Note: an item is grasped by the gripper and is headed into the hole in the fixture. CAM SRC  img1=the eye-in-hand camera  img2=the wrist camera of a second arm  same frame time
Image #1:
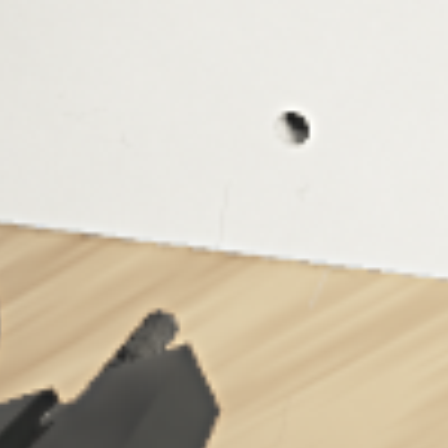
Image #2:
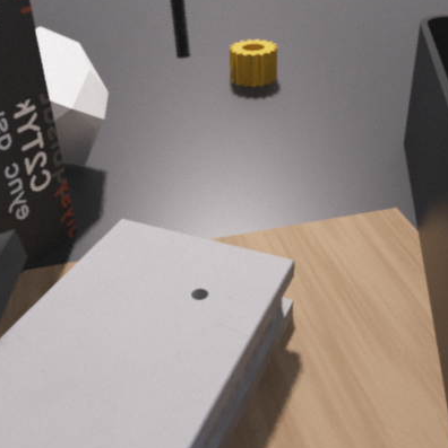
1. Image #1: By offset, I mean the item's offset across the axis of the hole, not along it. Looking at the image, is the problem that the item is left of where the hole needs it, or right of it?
It's right of it.
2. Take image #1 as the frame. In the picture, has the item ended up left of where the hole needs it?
No
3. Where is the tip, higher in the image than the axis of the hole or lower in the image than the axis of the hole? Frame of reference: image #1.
higher
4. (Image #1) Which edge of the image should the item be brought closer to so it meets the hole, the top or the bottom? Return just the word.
bottom
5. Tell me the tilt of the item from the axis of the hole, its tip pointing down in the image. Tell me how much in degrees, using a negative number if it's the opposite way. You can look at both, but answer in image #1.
+3.0
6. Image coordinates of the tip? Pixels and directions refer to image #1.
(161, 325)
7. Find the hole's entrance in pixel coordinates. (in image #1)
(291, 129)
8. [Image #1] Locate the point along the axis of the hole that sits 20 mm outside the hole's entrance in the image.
(246, 183)
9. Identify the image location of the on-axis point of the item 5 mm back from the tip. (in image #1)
(143, 348)
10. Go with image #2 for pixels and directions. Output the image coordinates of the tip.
(183, 56)
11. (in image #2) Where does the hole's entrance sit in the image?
(199, 294)
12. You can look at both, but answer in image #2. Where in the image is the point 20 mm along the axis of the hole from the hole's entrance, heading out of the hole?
(194, 228)
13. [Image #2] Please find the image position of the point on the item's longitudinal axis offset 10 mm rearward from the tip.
(177, 6)
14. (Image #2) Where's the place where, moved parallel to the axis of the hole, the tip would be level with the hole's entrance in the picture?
(200, 282)
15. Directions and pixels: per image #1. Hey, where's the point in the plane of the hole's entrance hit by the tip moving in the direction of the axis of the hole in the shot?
(325, 118)
